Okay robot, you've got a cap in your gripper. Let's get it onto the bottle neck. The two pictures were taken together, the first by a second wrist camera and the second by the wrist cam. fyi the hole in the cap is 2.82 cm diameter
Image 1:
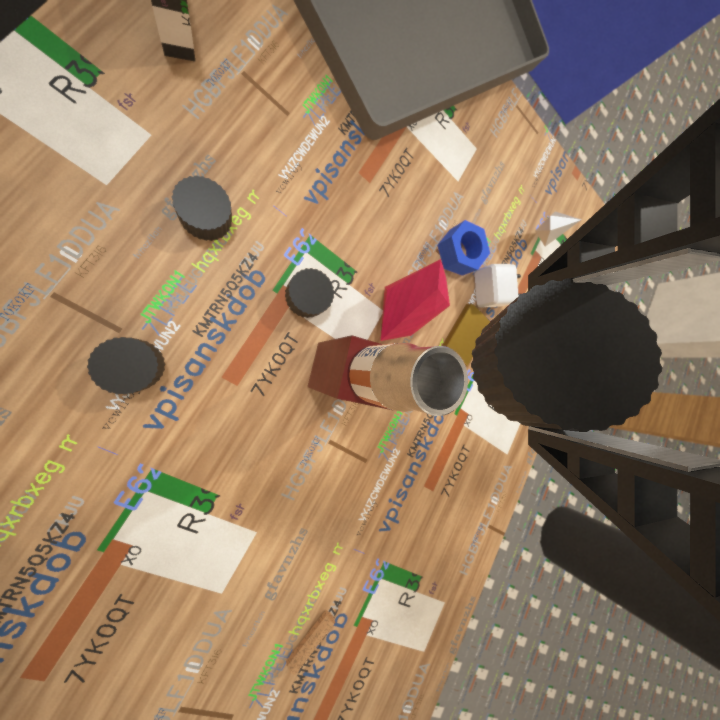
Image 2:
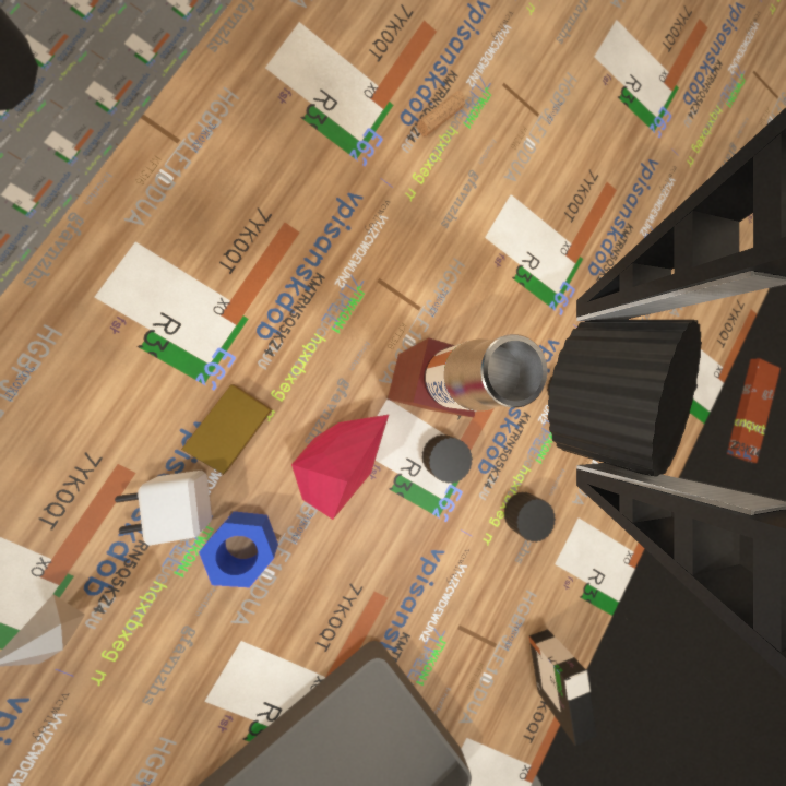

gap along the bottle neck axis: 34.1 mm
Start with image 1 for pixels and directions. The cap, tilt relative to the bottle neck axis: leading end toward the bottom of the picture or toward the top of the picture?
down
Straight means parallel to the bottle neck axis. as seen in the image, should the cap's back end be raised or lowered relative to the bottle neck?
it should be lowered.
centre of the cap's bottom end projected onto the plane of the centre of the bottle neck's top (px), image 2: [505, 388]
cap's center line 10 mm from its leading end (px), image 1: [553, 359]
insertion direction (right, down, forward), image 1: [-0.38, 0.00, 0.93]
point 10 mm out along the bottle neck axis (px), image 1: [459, 383]
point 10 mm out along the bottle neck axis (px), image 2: [533, 368]
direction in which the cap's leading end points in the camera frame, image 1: [0.10, 0.17, 0.98]
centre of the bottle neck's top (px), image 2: [515, 370]
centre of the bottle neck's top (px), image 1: [441, 381]
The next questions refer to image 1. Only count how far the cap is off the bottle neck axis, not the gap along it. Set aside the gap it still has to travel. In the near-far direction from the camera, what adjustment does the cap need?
Move it nearer the camera.
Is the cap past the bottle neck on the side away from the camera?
Yes
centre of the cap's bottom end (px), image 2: [580, 386]
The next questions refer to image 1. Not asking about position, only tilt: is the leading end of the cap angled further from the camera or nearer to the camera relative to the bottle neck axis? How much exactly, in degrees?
further, 29 degrees
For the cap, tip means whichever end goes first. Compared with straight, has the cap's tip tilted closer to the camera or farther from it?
Farther from the camera.
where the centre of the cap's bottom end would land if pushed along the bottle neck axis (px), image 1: [450, 363]
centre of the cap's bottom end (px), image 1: [533, 365]
